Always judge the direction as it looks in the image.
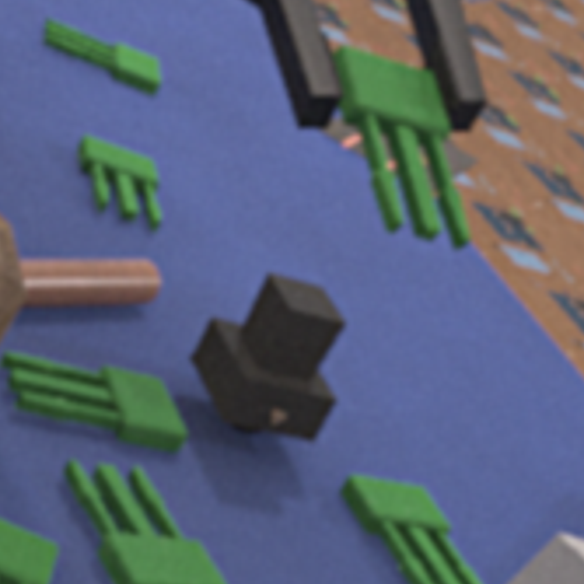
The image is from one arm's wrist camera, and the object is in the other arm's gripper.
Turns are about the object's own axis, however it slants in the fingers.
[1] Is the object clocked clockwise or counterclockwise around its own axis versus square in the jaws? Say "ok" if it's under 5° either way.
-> Clockwise

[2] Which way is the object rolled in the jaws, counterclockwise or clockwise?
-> Clockwise
